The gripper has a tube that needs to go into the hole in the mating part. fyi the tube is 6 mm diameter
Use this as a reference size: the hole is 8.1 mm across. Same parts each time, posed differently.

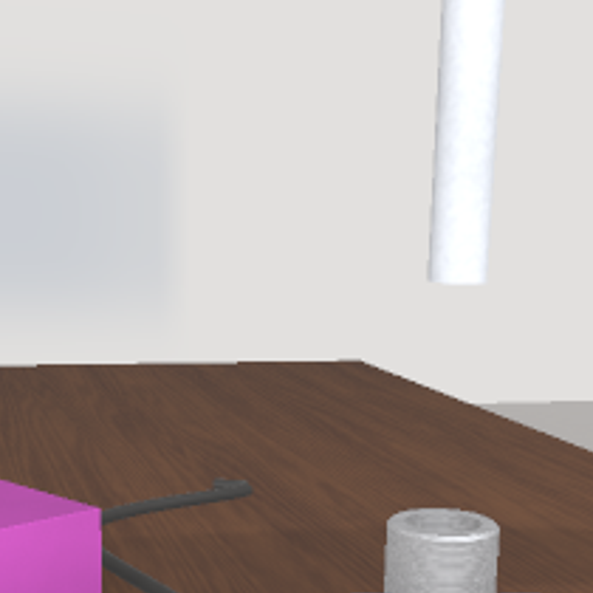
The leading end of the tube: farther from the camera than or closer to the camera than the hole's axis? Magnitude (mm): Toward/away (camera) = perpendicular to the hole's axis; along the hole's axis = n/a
0.0 mm

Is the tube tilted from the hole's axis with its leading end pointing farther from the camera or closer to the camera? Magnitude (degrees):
0 degrees

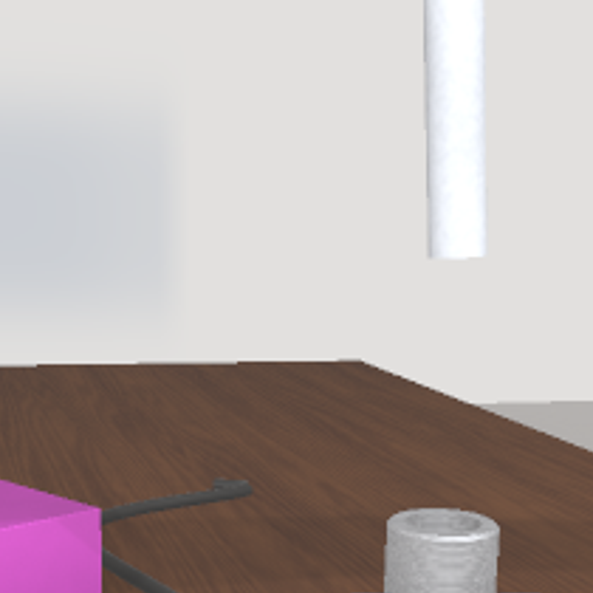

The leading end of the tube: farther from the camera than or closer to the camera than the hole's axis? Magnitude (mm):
3.0 mm farther

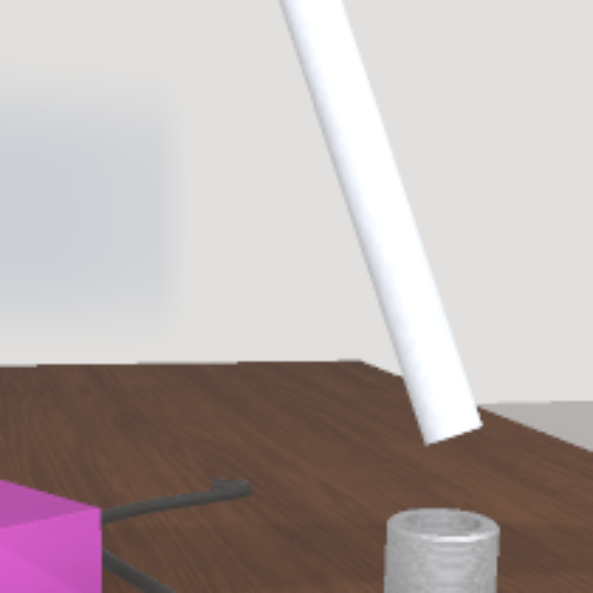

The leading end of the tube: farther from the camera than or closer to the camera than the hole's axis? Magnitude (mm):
4.1 mm closer

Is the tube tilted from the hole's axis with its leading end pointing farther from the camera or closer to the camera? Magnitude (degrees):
12 degrees closer

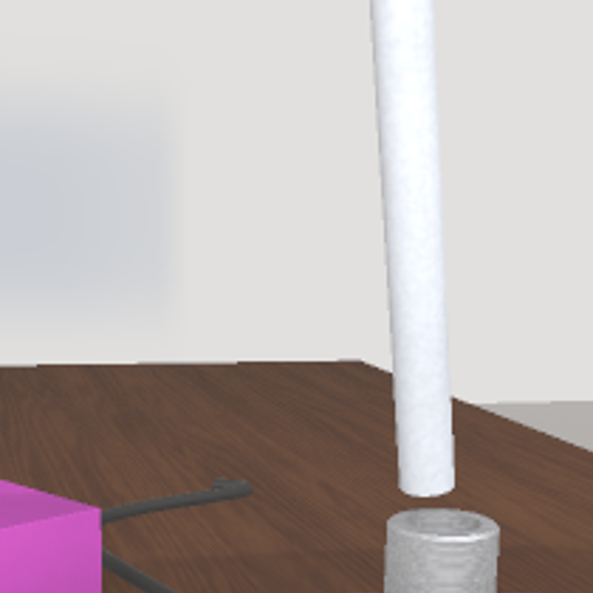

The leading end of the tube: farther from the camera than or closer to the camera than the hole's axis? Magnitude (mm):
5.1 mm farther

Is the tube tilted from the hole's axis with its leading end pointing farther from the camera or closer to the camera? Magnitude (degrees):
10 degrees farther

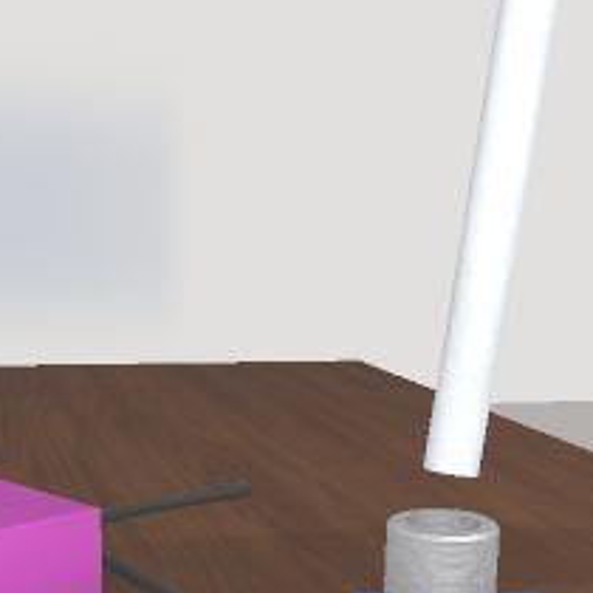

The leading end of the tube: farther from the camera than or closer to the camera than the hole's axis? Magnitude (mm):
4.3 mm farther

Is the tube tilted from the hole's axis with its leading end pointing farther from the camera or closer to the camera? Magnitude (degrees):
6 degrees closer

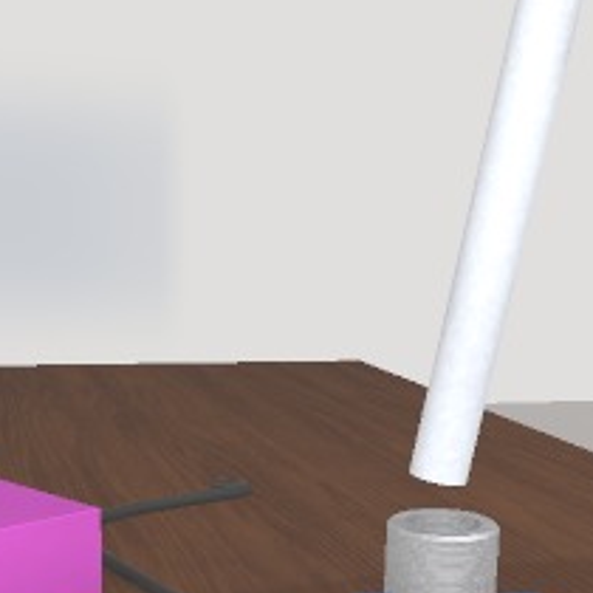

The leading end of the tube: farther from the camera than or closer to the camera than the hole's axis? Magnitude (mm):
2.4 mm closer

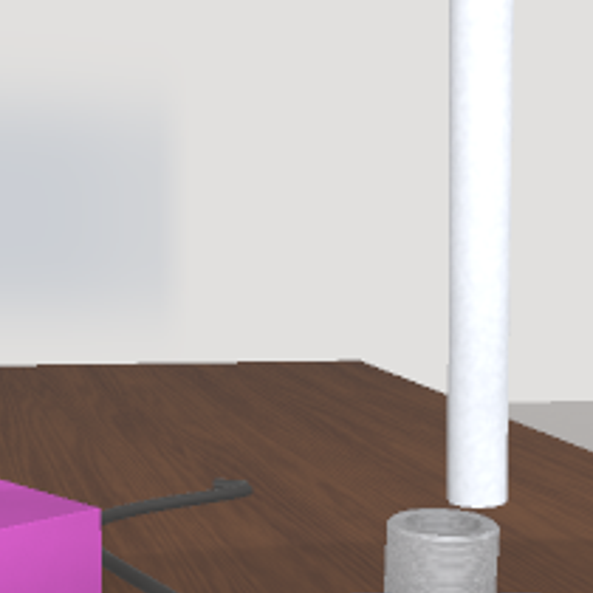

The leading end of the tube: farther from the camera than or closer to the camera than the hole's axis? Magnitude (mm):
2.6 mm closer

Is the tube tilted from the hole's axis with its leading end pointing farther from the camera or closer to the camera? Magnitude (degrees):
1 degree farther

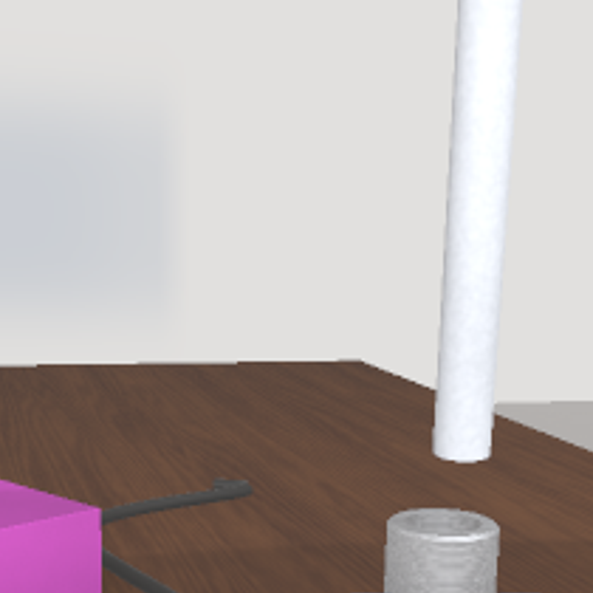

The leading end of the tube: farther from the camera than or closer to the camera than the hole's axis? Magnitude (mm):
0.7 mm farther

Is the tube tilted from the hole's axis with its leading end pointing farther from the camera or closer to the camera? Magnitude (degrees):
6 degrees farther
